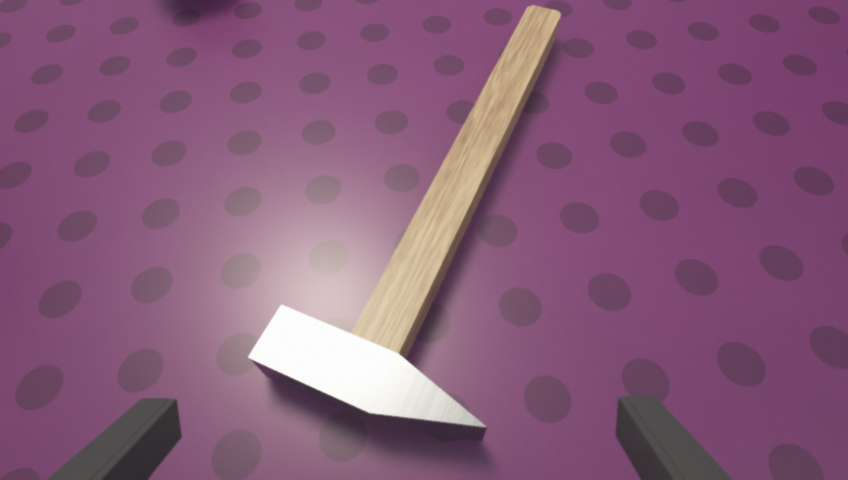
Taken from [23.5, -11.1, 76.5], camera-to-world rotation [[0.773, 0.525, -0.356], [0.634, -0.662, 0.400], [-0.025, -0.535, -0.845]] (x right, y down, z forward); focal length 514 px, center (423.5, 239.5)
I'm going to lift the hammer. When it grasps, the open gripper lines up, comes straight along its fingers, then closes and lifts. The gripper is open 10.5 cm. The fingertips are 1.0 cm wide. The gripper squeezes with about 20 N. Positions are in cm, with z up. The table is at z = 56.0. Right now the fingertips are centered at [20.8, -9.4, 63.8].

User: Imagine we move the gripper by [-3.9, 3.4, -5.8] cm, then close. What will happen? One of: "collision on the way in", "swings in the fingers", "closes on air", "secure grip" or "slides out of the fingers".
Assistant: slides out of the fingers
